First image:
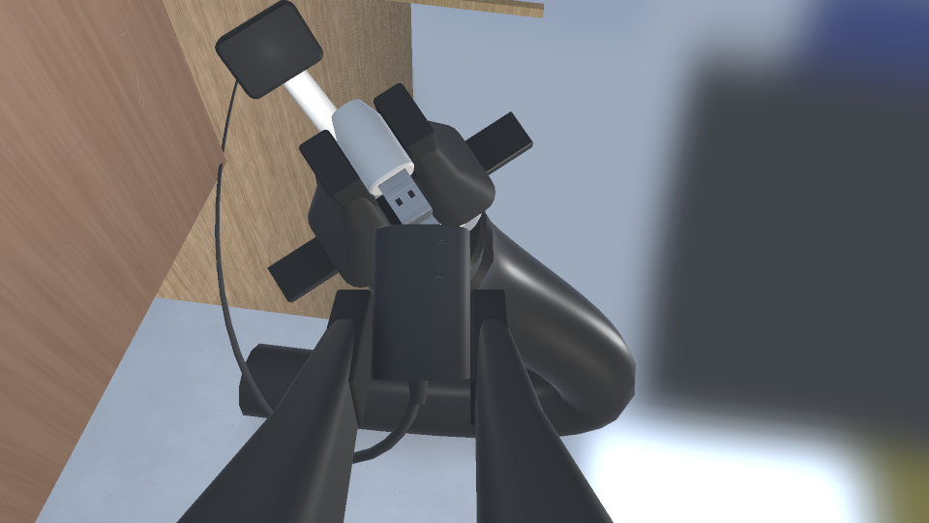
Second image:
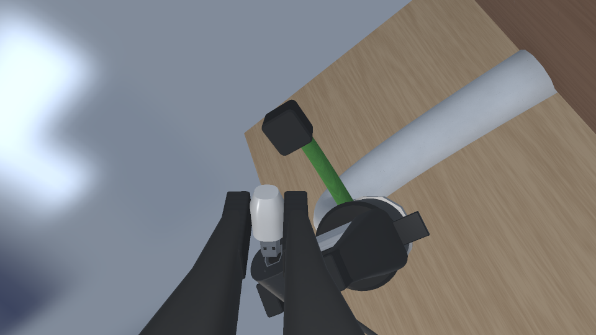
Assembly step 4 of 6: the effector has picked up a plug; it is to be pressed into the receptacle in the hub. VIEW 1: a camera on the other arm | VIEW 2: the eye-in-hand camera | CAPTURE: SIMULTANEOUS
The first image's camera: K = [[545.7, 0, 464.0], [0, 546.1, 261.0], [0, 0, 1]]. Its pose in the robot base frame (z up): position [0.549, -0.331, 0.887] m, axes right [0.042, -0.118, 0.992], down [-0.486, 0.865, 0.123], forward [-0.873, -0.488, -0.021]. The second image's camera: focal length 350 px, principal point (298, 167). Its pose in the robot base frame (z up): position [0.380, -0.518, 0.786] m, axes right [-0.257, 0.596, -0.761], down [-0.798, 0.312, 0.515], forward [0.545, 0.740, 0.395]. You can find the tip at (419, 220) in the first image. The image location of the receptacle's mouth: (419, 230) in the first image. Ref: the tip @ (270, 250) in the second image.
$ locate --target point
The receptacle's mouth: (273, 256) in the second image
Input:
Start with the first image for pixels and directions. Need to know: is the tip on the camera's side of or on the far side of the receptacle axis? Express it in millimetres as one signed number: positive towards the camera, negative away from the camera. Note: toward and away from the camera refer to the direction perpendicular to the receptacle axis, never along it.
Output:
1.7
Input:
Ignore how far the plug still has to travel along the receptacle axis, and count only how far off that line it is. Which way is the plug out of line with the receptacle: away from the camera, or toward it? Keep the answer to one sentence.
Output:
It is out of line toward the camera.
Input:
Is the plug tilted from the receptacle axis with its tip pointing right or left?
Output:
Right
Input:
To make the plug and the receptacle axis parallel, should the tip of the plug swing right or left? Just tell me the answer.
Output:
Left
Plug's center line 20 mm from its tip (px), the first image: (376, 154)
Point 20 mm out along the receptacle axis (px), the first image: (420, 153)
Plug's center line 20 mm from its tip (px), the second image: (268, 217)
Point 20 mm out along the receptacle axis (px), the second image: (243, 230)
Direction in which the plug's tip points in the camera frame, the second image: [0.00, 0.78, 0.62]
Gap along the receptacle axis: 2.3 mm
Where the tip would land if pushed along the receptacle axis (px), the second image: (273, 252)
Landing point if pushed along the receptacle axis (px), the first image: (419, 229)
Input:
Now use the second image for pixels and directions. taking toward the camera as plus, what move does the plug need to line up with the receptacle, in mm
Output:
+1.3 mm
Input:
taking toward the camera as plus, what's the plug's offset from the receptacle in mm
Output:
-1.3 mm
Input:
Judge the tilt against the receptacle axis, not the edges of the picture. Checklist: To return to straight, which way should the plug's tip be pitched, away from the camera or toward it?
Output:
The tip should be pitched 22° toward the camera.
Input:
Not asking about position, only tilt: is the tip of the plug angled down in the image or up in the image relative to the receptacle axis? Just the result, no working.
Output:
Down
